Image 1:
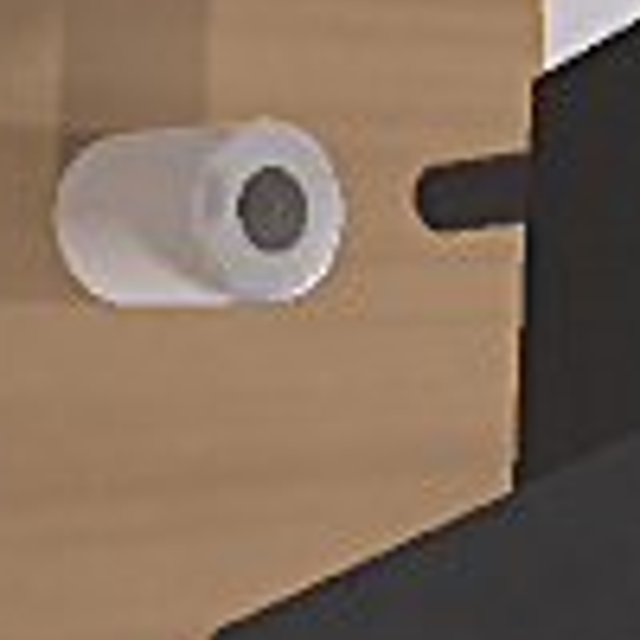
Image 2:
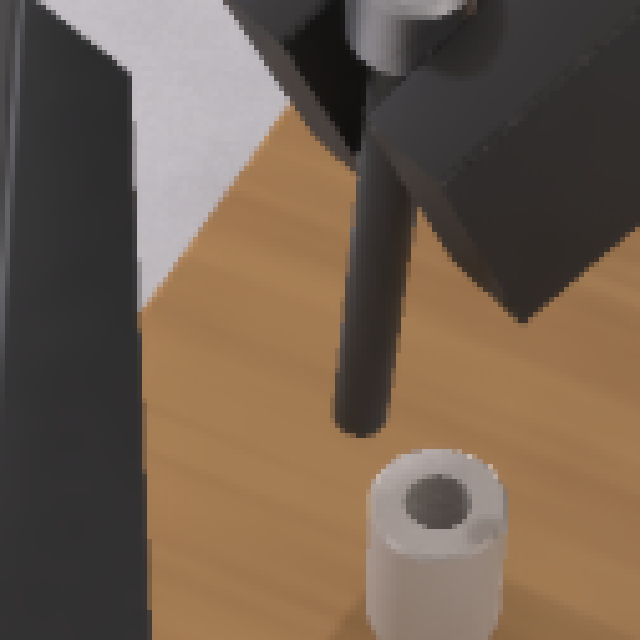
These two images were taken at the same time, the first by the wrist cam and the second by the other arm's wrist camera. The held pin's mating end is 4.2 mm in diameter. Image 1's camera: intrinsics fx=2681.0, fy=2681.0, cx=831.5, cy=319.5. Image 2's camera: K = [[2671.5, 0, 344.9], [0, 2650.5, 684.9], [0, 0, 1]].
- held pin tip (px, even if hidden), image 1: (436, 199)
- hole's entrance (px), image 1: (273, 209)
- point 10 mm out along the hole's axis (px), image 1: (380, 202)
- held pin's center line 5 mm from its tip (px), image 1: (486, 192)
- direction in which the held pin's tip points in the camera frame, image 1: [-0.69, 0.05, 0.73]
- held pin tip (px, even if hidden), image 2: (359, 418)
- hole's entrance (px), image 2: (438, 502)
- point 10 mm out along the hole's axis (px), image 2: (442, 423)
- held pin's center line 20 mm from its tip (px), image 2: (379, 259)
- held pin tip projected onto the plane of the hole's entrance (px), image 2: (359, 473)
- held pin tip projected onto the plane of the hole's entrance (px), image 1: (361, 204)
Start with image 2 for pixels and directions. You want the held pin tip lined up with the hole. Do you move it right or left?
right
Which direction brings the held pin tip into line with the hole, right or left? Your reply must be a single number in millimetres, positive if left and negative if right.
-6.1
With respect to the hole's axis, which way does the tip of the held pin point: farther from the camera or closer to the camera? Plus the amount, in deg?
4 degrees farther
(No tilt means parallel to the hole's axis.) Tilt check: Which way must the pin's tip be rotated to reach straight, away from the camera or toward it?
The tip must be rotated 4° toward the camera.
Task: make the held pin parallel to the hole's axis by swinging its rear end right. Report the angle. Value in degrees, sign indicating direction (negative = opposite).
-4
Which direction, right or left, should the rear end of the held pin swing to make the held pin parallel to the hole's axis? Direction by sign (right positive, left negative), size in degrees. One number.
-4
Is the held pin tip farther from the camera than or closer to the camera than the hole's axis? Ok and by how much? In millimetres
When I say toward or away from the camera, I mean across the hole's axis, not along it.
2.5 mm farther
